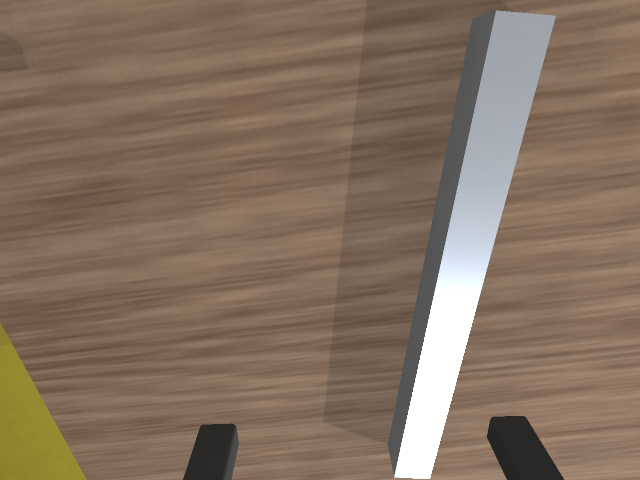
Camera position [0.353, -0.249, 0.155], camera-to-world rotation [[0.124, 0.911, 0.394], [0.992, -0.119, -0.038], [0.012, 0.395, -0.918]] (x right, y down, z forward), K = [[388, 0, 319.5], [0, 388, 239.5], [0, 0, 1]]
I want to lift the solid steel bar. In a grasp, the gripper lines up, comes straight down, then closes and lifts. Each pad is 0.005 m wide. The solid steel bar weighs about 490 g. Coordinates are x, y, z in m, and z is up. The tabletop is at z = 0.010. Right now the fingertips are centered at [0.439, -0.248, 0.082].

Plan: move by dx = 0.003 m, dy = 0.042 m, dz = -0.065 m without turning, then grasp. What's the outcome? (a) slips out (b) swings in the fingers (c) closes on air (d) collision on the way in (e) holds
e

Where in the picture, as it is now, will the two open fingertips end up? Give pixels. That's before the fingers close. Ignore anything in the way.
[367, 295] and [524, 291]

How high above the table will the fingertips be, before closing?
0.007 m

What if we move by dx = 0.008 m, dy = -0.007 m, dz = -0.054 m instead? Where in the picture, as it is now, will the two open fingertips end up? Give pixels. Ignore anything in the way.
[249, 332] and [412, 328]
